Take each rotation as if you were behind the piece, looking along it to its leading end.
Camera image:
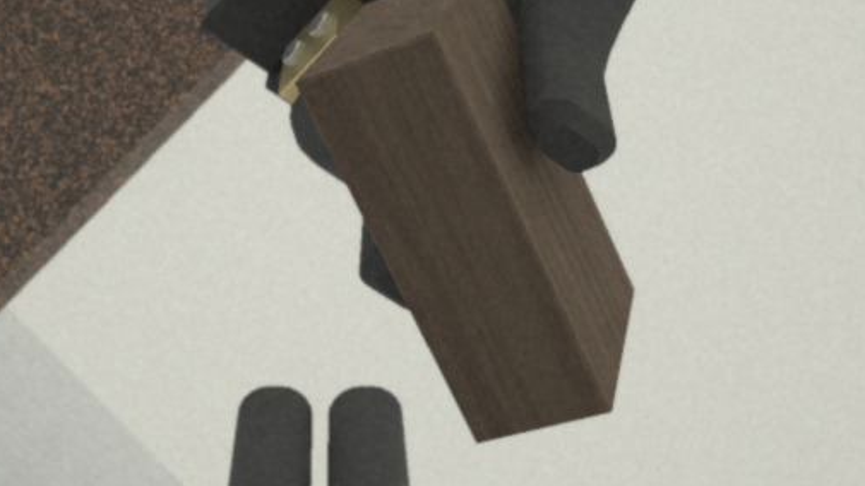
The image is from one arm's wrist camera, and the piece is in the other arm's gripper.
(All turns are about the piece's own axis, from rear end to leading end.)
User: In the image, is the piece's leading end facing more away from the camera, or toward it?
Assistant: toward
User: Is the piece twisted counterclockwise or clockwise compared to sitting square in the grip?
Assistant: counterclockwise
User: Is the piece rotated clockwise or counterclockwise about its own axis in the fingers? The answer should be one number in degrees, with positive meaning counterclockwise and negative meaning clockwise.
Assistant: 22.6
